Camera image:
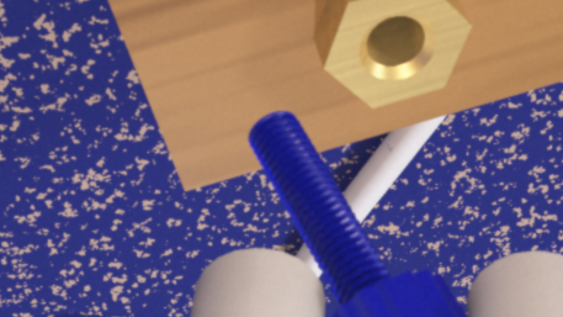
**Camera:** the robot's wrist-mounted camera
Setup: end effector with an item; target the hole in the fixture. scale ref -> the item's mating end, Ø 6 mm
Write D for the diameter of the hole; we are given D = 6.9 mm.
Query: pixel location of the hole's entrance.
[398, 47]
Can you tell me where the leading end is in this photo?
[272, 129]
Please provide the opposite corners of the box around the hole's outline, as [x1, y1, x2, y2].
[368, 21, 427, 71]
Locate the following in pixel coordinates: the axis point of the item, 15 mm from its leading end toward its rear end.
[332, 233]
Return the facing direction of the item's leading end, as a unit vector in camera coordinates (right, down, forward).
[-0.45, -0.74, 0.50]
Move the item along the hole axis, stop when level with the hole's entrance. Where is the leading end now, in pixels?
[259, 82]
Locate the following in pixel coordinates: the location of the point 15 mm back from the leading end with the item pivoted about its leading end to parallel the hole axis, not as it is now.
[297, 222]
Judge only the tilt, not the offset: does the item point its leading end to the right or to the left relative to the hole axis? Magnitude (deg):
11 degrees left
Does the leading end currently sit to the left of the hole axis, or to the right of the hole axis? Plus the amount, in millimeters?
16.1 mm left
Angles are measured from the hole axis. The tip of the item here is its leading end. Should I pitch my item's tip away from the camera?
Yes.
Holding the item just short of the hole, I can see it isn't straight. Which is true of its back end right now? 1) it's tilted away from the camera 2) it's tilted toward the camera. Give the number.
1
